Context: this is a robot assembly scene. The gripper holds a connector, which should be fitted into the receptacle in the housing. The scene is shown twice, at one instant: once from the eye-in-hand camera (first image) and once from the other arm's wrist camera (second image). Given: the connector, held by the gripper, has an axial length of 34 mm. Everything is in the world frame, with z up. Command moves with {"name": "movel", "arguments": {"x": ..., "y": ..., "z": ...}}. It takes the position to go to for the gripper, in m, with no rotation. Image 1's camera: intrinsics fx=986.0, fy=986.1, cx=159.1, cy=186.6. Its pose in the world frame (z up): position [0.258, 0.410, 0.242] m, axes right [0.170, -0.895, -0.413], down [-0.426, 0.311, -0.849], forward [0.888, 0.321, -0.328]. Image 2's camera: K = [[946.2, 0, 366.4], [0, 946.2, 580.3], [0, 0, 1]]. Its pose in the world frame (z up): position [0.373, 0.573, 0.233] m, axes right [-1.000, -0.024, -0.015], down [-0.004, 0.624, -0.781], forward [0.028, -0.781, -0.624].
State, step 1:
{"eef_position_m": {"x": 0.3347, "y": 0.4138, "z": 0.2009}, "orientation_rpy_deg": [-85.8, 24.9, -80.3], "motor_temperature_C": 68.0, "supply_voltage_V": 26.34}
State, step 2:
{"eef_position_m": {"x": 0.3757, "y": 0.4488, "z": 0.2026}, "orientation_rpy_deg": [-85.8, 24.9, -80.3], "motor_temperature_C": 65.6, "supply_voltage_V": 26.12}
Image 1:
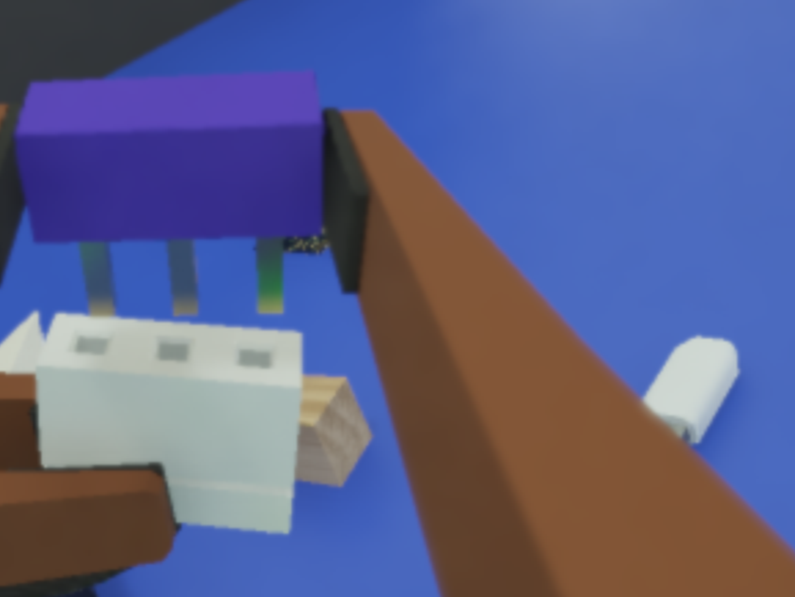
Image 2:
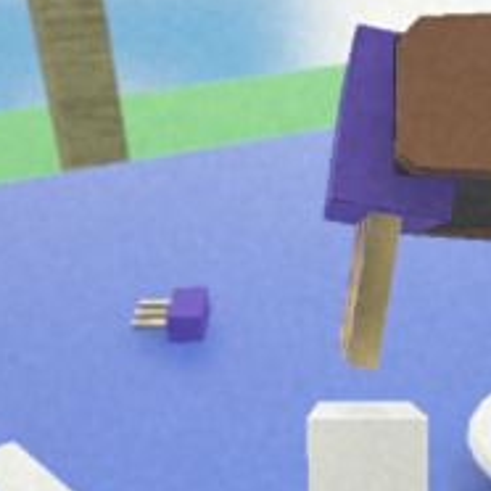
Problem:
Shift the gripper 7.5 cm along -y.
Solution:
{"name": "movel", "arguments": {"x": 0.3757, "y": 0.3738, "z": 0.2026}}
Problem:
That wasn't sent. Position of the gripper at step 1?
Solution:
{"x": 0.3347, "y": 0.4138, "z": 0.2009}
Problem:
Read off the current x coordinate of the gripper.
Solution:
0.3757 m
